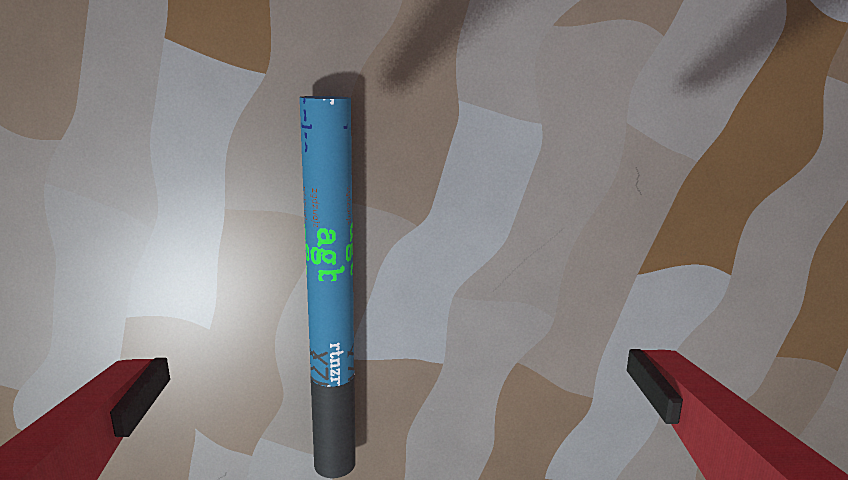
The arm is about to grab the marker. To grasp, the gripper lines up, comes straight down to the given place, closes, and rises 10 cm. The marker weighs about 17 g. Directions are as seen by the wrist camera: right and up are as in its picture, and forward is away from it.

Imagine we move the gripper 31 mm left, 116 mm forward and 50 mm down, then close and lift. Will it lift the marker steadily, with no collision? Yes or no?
Yes
